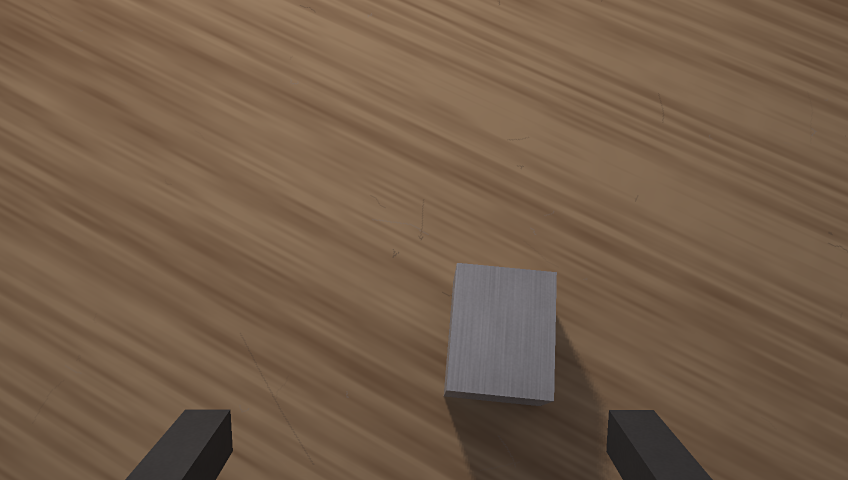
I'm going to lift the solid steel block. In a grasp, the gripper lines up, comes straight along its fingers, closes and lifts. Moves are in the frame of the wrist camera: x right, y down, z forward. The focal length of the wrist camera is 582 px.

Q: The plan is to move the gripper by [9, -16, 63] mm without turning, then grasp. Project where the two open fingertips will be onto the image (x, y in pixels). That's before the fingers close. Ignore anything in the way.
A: [312, 330] and [576, 330]

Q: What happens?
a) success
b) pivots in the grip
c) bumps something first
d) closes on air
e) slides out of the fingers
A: a

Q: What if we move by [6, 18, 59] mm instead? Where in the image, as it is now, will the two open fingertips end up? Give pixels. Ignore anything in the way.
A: [302, 423] and [572, 423]

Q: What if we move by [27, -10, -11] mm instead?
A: [328, 401] and [727, 401]

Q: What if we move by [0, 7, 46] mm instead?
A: [276, 404] and [564, 404]

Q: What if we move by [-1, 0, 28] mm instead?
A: [258, 398] and [573, 399]
